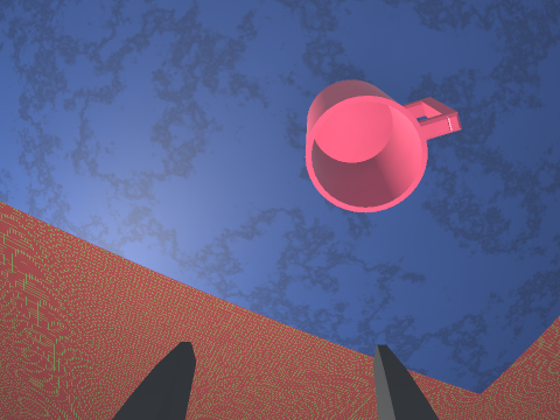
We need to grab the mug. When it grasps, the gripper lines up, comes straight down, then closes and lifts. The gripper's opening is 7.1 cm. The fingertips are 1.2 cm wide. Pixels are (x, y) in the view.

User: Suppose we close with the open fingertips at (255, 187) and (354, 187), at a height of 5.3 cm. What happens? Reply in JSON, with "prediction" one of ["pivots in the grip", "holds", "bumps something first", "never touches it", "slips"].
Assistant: {"prediction": "bumps something first"}
